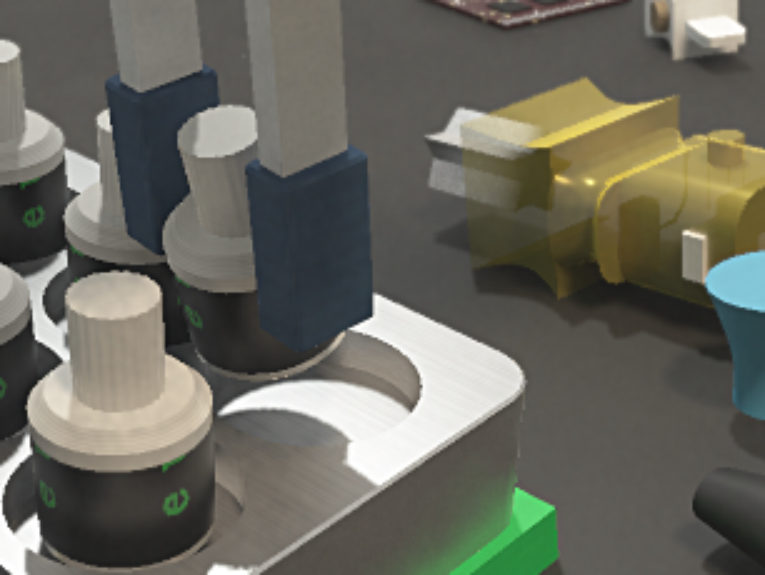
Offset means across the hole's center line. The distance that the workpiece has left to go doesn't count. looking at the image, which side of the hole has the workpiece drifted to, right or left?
left
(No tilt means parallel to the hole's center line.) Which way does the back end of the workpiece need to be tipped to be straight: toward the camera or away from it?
The back end needs to be tipped away from the camera.
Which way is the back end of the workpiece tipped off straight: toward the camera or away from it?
The back end is tipped toward the camera.
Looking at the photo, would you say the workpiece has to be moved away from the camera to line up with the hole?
No
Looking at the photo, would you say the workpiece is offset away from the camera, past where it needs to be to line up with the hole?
Yes
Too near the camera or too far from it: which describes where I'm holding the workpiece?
Too far from it.
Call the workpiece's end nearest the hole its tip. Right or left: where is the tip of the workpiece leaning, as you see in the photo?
right
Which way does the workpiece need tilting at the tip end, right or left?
Left
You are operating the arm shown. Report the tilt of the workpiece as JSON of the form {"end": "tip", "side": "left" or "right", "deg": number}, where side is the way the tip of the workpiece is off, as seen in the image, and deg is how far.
{"end": "tip", "side": "right", "deg": 11}
